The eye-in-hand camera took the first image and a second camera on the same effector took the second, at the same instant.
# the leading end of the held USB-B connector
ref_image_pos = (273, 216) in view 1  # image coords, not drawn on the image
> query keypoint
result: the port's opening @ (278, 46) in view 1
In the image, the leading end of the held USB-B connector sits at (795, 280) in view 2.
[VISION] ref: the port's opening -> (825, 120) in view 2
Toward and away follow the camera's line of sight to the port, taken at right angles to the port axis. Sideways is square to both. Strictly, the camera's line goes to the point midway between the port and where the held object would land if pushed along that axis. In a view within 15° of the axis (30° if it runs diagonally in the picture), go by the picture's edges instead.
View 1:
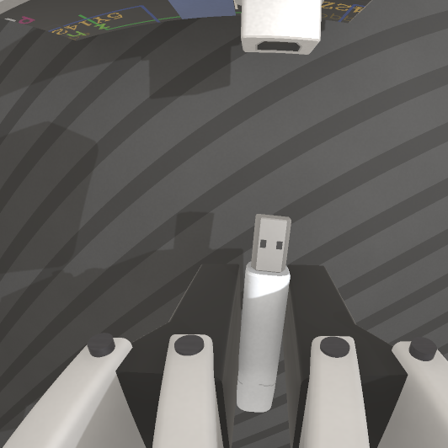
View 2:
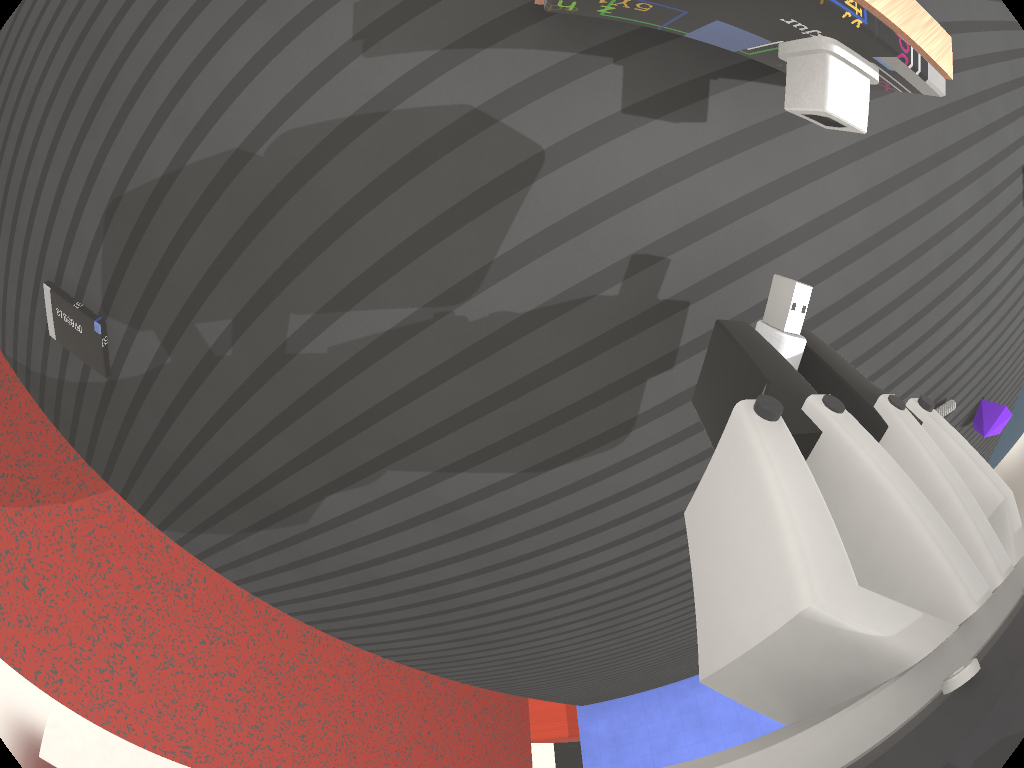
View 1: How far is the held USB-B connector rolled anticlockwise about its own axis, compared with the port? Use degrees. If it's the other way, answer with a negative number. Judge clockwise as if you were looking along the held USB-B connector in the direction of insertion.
2

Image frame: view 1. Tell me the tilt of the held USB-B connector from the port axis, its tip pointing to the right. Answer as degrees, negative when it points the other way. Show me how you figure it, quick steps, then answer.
Tip at (273, 216)
30 mm back along its center line: (260, 336)
If it were straight, that would be at (270, 327)
The difference has a component of 9.2 px to the left
At about 3.84 px/mm, that's 9.2 / 3.84 = 2.4 mm
Its rear end leans asin(2.4 / 30) = 5° that way, so its tip points to the right
Answer: 5

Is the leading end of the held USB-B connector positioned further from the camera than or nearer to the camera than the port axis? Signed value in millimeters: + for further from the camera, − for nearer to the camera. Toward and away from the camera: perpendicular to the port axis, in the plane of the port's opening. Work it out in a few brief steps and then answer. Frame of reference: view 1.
View 1: tip at (273, 216), port at (278, 46)
View 2: tip at (795, 280), port at (825, 120)
Let g be the gap along the axis, d the offset away from view 1's camera, and s the offset to the right in view 1
s ≈ -0.1 mm
In view 1 it looks 37.0 mm out along the axis: 0.97 g + 0.25 d = 37.0
In view 2 it looks -0.1 mm across the axis (right is positive): -0.66 d + 0.75 s = -0.1
Solving: g = 38.1 mm, d = 0.0 mm
Answer: 0.0

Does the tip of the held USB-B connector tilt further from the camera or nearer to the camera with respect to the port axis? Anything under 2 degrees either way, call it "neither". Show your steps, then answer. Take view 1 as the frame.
If it were straight, the held USB-B connector would be seen about 106° from end-on
It's seen about 96° from end-on
Its rear end leans 106 - 96 = 10° nearer to the camera, so its tip points further from the camera
Answer: further
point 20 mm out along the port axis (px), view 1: (276, 136)
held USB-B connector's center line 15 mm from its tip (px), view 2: (778, 340)
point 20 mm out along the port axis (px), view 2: (813, 205)
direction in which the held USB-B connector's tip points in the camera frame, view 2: [0.11, -0.90, -0.42]
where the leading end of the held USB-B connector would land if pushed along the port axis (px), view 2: (825, 120)
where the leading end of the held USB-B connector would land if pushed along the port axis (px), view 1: (278, 46)

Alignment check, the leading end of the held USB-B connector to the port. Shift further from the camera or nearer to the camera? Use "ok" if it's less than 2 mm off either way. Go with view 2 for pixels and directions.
ok
